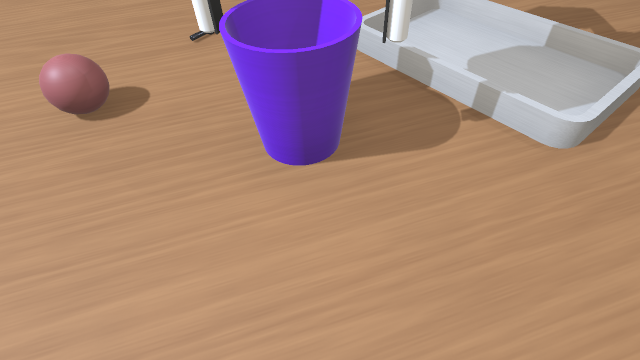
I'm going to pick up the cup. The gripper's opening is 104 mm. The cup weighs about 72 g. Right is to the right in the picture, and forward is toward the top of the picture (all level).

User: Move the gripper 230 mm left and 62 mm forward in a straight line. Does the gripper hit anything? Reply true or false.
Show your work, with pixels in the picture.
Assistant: Path of the gripper's tip: (299, 34) to (1, 7)
Height above the table: 78 mm to 78 mm
After 13 mm, a finger hits the cup at (361, 17).
Answer: true
